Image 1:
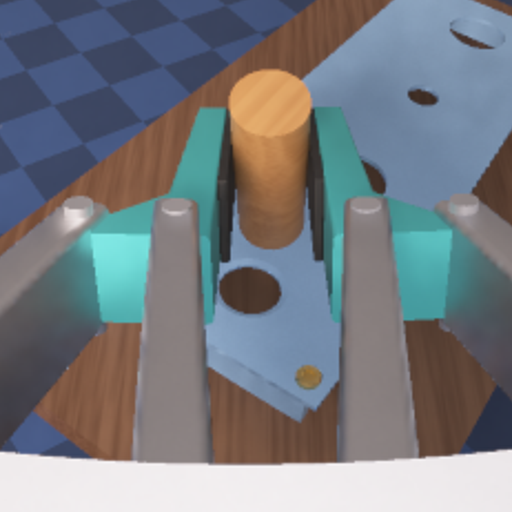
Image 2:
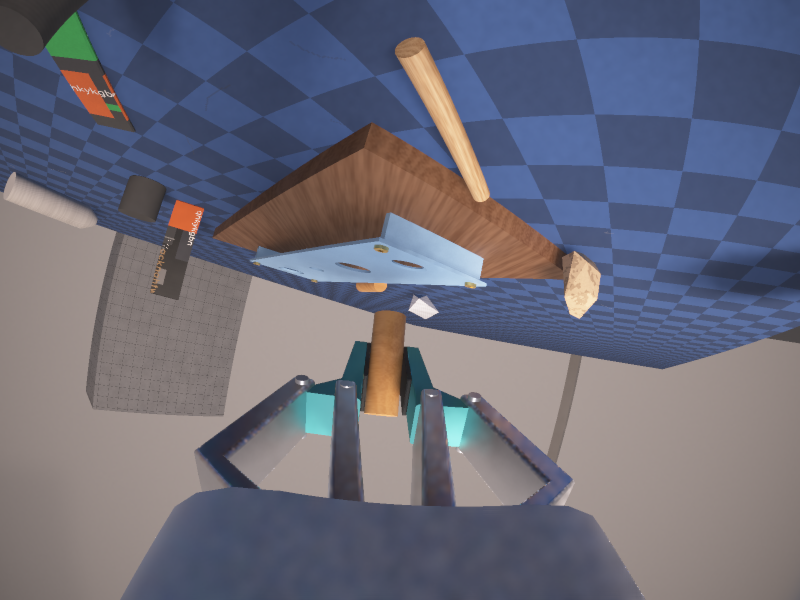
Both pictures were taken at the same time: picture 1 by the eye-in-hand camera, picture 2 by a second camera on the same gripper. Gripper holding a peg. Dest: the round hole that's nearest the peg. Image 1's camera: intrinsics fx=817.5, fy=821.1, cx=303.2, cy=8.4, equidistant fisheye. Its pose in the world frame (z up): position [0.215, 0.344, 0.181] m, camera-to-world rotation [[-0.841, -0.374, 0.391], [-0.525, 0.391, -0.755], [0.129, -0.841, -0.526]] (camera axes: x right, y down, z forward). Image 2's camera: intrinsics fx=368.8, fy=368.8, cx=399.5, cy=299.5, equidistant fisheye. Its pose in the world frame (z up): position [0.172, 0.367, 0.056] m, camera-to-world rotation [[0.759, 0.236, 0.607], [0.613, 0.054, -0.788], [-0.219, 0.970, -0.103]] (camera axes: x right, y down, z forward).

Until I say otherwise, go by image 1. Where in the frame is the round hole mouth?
(250, 287)

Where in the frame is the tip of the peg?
(271, 220)

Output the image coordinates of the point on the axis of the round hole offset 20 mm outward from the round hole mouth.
(257, 233)

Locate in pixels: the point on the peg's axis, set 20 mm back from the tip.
(270, 174)

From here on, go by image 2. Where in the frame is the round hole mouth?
(407, 266)

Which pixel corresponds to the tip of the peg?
(390, 315)

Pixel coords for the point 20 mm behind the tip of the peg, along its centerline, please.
(386, 358)

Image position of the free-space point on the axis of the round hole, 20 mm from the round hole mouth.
(397, 307)

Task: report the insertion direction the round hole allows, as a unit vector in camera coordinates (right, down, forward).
[0.22, -0.97, 0.10]

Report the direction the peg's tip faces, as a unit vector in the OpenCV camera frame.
[0.08, -0.93, 0.35]

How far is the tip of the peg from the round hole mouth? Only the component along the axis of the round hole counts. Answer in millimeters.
24.5 mm

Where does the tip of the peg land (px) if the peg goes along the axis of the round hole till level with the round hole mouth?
(401, 264)

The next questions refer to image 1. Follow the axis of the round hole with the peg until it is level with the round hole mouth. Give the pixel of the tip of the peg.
(261, 287)

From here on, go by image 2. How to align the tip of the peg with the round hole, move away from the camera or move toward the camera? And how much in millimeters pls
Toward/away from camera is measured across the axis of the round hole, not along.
0.0 mm

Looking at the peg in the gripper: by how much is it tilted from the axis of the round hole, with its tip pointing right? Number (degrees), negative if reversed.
-7

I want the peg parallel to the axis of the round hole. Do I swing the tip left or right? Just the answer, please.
Right

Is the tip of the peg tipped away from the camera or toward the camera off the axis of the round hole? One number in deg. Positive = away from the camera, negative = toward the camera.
+15

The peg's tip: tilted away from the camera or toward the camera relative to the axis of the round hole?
Away
